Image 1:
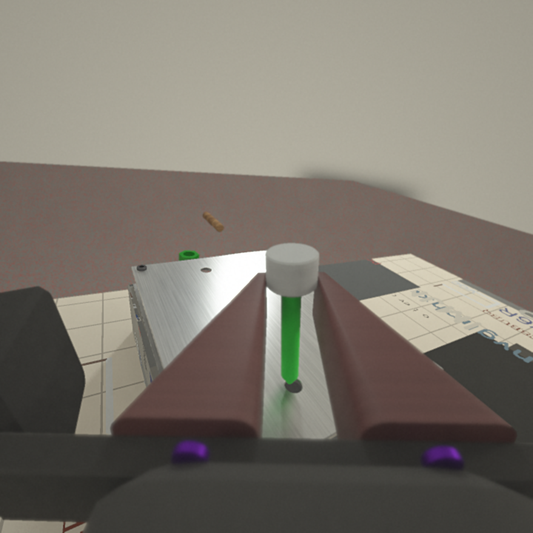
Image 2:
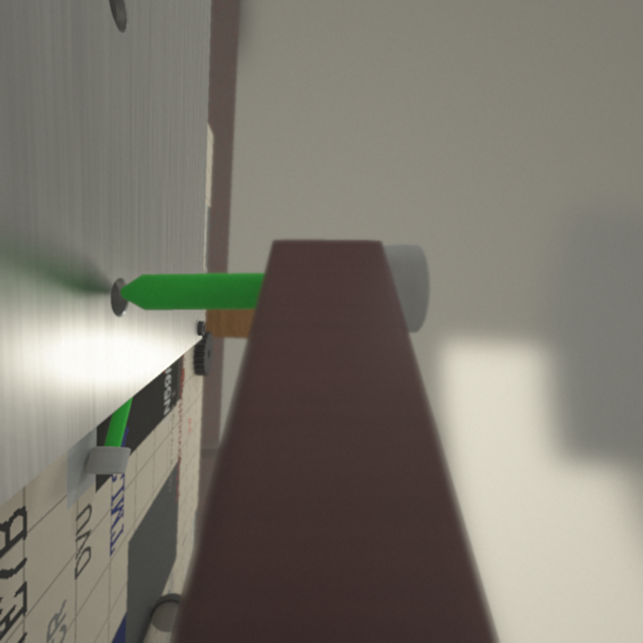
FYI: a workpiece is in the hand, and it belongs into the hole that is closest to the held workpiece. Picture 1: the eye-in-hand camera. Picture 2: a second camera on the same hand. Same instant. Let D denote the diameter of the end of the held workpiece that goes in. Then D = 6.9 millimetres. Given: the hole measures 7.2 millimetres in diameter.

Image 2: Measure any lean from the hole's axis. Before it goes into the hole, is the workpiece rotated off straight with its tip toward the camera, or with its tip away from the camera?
It's rotated with its tip away from the camera.
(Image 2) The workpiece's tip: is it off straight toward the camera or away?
Away, by 7°.
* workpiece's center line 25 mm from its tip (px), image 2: (255, 291)
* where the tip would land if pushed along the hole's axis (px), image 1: (289, 384)
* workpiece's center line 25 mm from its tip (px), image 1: (290, 331)
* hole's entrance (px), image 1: (293, 385)
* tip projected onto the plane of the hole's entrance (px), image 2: (117, 292)
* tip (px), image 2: (124, 292)
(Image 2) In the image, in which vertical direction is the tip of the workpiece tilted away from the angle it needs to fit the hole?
Down
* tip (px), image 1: (289, 381)
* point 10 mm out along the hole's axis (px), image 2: (174, 301)
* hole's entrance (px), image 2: (120, 297)
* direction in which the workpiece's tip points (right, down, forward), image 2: [-1.00, 0.01, 0.00]
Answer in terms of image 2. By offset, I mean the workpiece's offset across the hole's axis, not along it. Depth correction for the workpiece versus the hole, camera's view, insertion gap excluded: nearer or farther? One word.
farther
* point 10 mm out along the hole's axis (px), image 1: (297, 366)
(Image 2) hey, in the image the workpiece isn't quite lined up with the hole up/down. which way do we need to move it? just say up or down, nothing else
down
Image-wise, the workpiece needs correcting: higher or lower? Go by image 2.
Lower
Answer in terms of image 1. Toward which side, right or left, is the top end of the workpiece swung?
left
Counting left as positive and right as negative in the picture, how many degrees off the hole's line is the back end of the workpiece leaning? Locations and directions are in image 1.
8°
